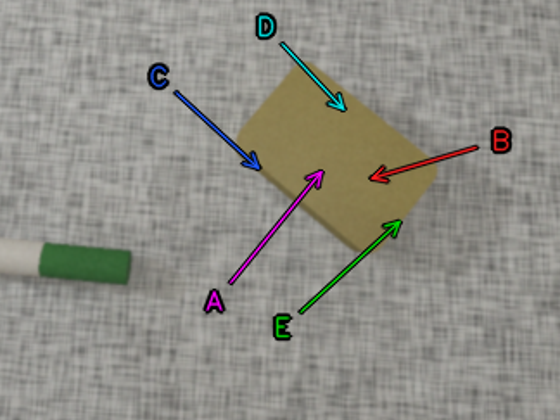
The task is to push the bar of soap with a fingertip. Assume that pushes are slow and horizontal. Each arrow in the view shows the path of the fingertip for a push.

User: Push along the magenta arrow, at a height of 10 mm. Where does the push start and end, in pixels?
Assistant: From (230, 282) to (321, 172)

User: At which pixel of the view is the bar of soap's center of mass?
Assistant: (332, 158)

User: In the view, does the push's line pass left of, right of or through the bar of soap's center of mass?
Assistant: Through it

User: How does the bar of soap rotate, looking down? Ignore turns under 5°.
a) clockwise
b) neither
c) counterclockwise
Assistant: b
